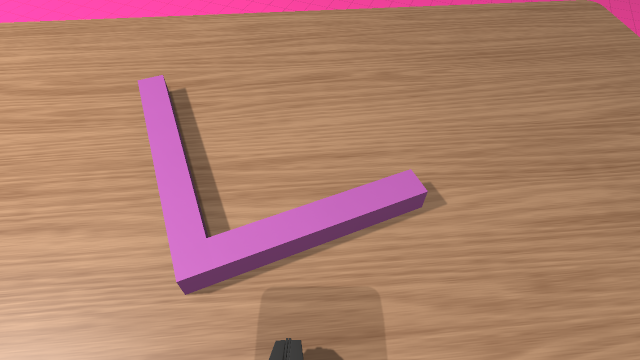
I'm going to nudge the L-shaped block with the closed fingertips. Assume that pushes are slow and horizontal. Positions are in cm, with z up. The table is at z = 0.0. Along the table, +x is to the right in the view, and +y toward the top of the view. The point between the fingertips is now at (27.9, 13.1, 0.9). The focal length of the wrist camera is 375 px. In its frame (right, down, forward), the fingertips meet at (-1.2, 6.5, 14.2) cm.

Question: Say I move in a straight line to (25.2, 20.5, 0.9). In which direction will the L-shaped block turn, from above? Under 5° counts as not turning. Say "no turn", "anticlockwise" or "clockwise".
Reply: no turn

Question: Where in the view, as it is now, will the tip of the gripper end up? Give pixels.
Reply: (242, 194)
